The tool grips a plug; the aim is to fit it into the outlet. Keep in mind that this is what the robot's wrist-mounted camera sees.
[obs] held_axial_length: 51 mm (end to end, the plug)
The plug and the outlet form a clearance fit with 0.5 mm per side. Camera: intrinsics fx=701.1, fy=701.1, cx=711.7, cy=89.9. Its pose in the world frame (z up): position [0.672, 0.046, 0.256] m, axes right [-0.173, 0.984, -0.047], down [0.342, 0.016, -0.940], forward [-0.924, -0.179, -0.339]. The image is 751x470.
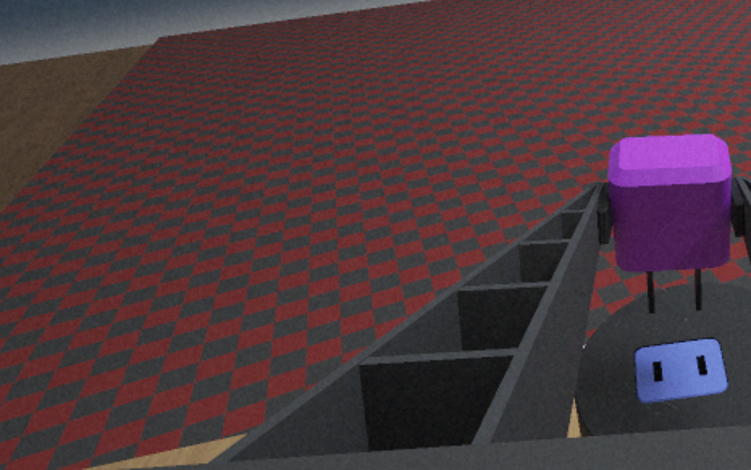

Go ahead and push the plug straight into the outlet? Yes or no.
No. Tilt the plug's back end 4.4 degrees to the far side, pivoting on its tip. Turn it 4.0 degrees counterclockwise, as seen from its back end. Shift the plug 0.1 cm to the near side. Then guide it straight in.
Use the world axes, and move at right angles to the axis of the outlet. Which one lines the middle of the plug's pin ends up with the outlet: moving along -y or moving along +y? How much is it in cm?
0.0 cm
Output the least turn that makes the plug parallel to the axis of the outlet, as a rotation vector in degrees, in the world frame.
[2, -4, 0]
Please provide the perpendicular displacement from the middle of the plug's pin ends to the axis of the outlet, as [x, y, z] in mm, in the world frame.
[1.1, 0.4, -0.1]
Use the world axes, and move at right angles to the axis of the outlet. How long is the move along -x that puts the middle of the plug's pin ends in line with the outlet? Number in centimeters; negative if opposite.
-0.1
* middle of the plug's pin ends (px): (675, 304)
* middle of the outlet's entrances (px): (679, 368)
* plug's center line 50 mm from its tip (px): (669, 154)
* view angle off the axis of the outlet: 42.9 degrees
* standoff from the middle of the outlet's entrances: 2.3 cm
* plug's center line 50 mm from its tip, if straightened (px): (663, 145)
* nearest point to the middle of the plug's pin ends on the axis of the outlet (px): (675, 307)
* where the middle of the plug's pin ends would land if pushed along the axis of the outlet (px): (679, 365)
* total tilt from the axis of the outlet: 4.6 degrees
